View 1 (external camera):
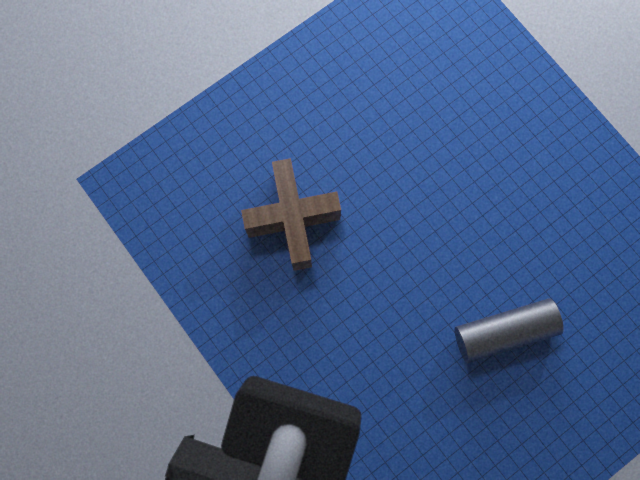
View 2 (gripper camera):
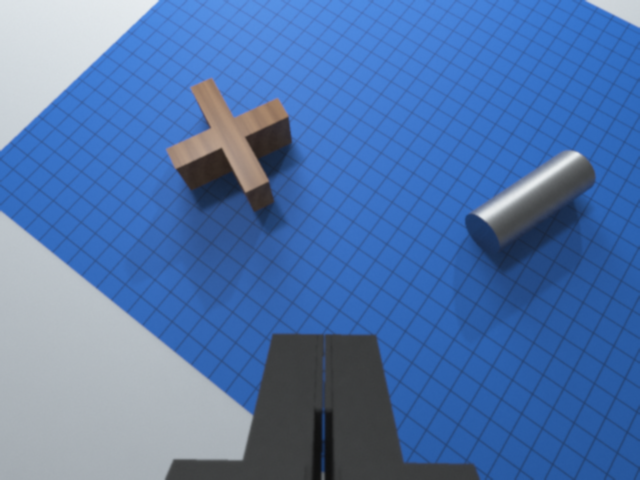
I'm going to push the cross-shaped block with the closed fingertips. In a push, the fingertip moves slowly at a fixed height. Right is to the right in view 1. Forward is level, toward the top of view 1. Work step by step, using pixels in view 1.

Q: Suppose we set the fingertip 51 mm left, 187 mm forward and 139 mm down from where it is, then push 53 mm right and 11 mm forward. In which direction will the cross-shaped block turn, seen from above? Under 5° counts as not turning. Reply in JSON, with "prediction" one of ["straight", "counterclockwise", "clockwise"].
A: Center of mass: (292, 215)
Path: (249, 176) to (313, 163)
Looking along the push, its line passes 41 mm left of the center of mass.
Pushing on the left turns it clockwise.
Answer: {"prediction": "clockwise"}
